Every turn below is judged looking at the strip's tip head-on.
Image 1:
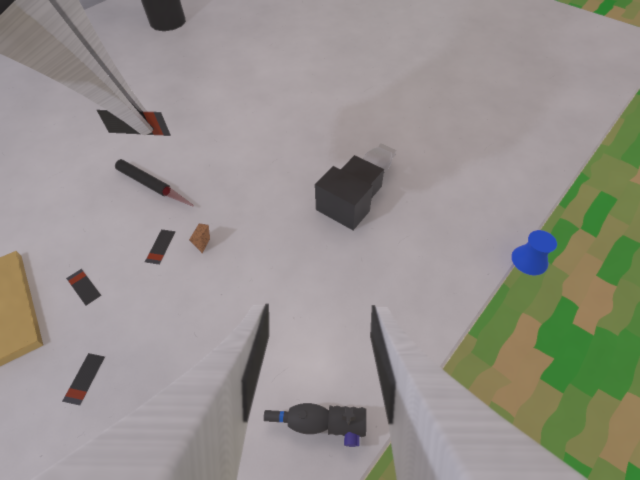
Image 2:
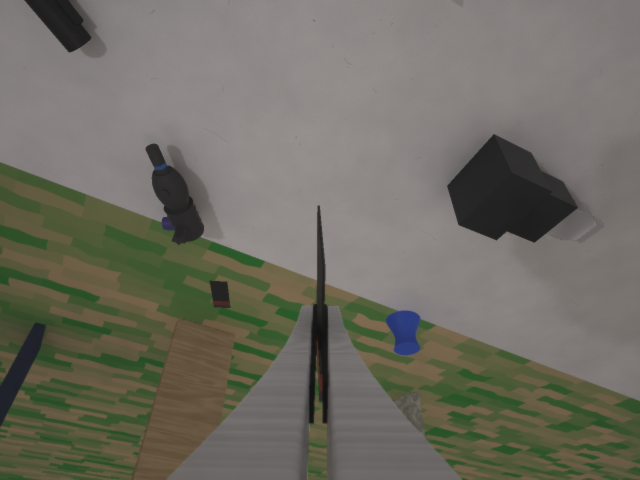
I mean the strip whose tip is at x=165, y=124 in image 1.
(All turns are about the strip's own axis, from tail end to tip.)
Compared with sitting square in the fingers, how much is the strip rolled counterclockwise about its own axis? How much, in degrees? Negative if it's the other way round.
-4
